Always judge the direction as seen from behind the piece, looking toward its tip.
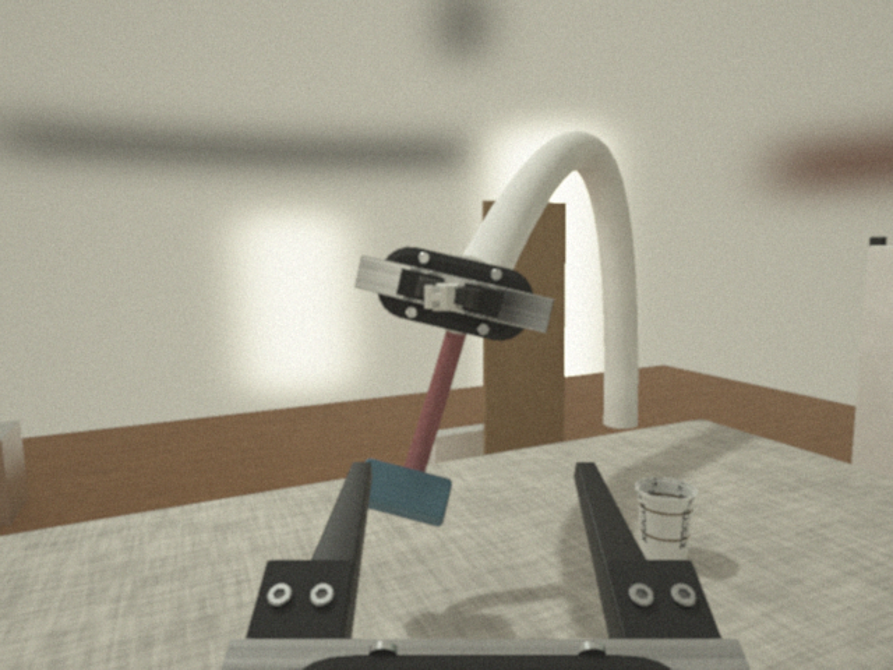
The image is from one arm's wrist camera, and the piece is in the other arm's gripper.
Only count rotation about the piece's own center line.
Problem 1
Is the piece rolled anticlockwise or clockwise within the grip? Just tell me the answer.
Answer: clockwise
